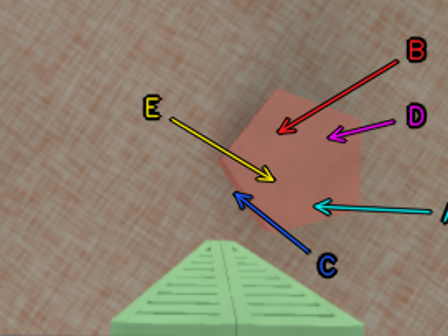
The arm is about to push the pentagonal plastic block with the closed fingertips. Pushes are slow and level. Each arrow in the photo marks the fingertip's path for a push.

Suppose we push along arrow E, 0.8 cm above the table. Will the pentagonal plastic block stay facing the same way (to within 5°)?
No.
